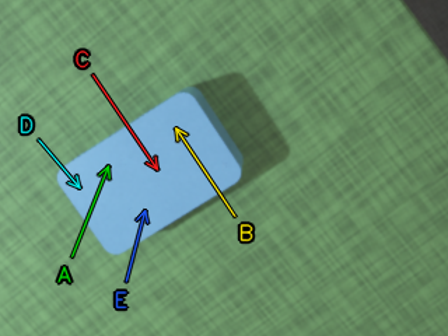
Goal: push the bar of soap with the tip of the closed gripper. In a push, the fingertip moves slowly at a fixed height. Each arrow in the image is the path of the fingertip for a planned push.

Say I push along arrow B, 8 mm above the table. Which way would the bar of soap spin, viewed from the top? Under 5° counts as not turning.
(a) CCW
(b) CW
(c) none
a
